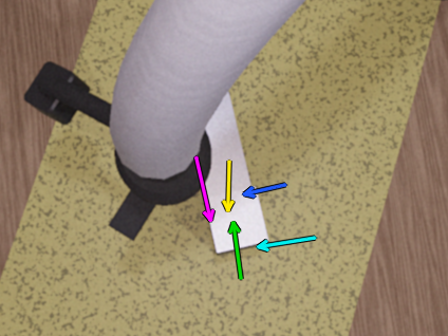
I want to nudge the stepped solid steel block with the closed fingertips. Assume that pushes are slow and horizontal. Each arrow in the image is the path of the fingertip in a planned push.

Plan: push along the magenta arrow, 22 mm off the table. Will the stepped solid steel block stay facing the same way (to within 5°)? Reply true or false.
false
